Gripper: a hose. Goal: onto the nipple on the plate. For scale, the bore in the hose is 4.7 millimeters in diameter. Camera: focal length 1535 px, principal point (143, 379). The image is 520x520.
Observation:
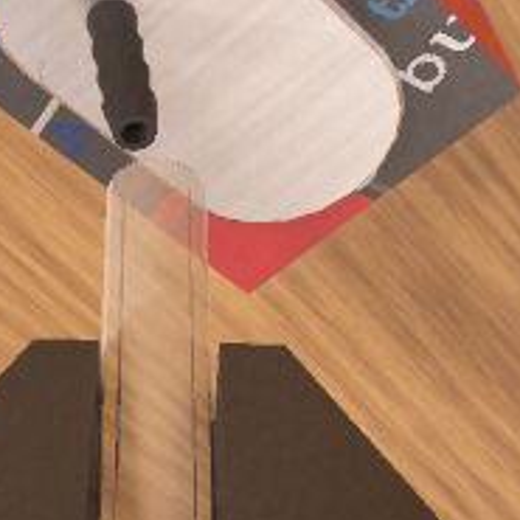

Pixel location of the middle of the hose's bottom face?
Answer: (156, 194)
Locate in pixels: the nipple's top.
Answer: (135, 133)
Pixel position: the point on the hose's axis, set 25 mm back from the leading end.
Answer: (155, 471)
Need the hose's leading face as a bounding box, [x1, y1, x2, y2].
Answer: [107, 155, 205, 231]
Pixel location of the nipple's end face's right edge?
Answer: (156, 128)
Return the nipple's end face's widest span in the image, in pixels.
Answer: 44 px
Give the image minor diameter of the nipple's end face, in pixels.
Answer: 35 px
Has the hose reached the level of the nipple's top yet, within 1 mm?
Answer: No
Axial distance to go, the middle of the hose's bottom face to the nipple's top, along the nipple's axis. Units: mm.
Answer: 10.6 mm
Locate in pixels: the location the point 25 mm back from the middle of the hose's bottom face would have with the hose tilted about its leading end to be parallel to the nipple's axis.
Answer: (215, 471)
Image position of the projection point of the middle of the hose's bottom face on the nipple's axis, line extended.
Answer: (154, 225)
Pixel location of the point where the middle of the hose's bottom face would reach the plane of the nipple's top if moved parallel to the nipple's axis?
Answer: (136, 102)
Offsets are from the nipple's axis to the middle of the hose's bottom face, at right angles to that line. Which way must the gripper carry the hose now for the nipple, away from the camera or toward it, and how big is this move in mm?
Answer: Away from the camera, 2.7 mm.
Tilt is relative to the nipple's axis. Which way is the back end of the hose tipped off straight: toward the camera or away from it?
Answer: The back end is tipped toward the camera.
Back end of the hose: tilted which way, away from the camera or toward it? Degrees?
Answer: Toward the camera, 2°
